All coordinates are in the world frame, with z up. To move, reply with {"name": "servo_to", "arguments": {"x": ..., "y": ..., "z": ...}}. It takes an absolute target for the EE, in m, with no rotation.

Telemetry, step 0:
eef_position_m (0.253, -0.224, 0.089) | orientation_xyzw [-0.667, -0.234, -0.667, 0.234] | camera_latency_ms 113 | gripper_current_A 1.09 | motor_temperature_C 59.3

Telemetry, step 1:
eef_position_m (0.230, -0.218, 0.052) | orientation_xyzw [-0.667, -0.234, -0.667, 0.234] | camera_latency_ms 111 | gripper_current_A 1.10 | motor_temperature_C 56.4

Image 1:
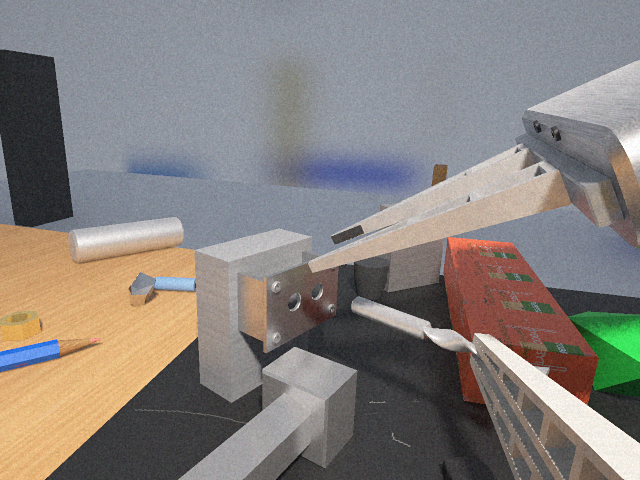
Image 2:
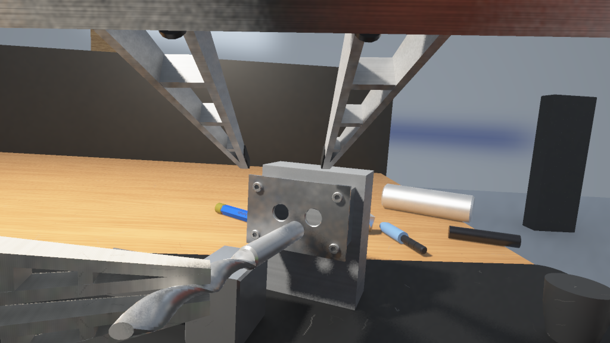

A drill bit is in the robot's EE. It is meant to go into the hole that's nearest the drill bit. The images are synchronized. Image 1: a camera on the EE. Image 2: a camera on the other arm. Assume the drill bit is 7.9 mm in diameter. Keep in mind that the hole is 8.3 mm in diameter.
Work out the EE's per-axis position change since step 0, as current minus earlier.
(-0.023, 0.006, -0.037)
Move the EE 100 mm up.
{"name": "servo_to", "arguments": {"x": 0.230, "y": -0.218, "z": 0.152}}
